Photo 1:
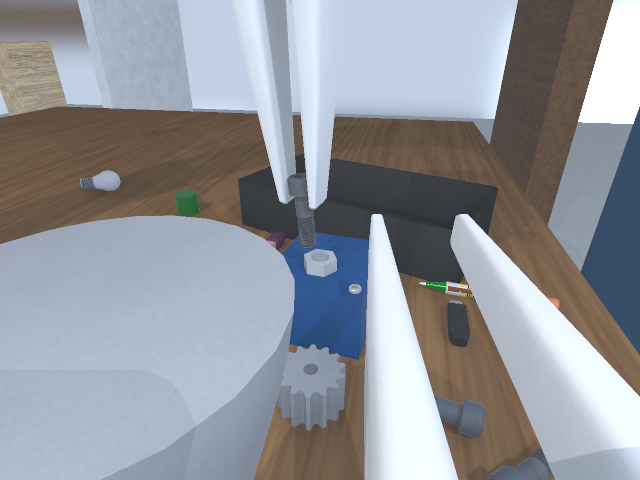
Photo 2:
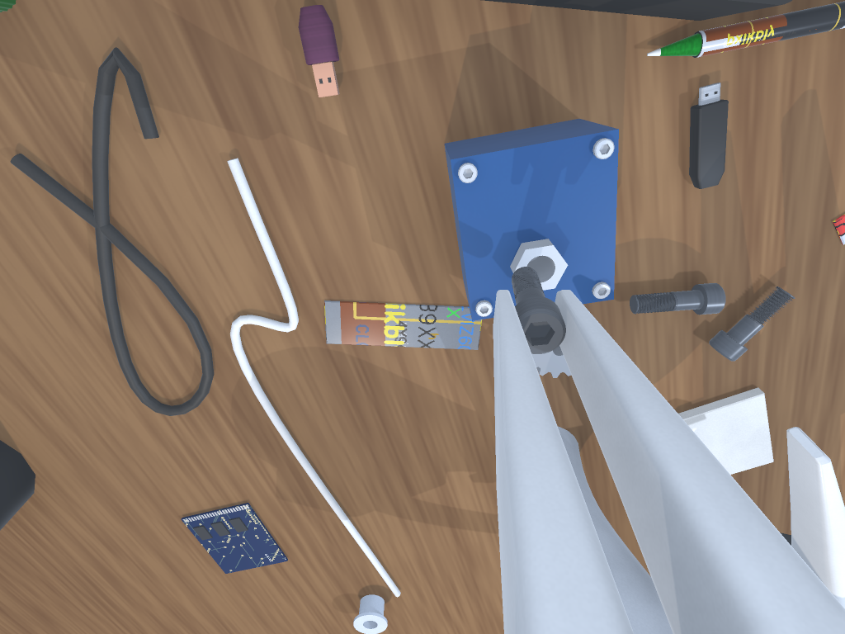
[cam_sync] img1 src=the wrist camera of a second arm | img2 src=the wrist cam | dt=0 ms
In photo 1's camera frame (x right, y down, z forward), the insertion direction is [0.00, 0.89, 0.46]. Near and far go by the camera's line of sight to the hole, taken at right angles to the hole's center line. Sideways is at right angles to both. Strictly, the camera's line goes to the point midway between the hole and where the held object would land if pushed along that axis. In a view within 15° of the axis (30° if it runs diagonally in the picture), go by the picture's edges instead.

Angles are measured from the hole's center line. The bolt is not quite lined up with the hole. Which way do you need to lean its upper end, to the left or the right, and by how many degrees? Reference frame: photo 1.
To the right, 5°

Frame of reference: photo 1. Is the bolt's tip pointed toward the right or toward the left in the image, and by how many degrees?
Toward the right, 5°

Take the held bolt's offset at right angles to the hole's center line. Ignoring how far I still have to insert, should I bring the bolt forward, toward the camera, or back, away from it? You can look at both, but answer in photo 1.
I should bring it forward.

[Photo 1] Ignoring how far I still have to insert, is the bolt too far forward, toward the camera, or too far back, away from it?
It's too far back.

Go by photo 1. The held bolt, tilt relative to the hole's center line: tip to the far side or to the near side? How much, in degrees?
3° to the near side

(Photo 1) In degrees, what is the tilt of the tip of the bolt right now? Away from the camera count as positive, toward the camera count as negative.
-3°

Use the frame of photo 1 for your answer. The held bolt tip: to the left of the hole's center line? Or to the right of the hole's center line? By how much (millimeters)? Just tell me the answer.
6.9 mm left

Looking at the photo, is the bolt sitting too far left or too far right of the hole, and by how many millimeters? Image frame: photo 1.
Too far left, 6.9 mm
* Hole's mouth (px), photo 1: (320, 256)
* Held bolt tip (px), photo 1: (308, 244)
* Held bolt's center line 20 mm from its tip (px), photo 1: (304, 213)
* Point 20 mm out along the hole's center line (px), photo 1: (320, 226)
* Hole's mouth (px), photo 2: (540, 269)
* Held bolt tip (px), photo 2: (524, 278)
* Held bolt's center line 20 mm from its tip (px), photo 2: (530, 301)
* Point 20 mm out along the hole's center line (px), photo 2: (554, 291)
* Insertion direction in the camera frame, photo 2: [0.00, -0.47, 0.88]
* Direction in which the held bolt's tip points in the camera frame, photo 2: [0.10, -0.47, 0.88]
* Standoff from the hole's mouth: 6.7 mm
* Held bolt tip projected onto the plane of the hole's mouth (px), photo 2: (521, 271)
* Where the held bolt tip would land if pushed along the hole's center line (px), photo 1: (308, 254)

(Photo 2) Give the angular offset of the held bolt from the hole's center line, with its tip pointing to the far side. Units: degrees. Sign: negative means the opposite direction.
+3

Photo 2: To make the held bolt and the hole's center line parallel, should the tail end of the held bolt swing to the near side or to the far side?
Far side
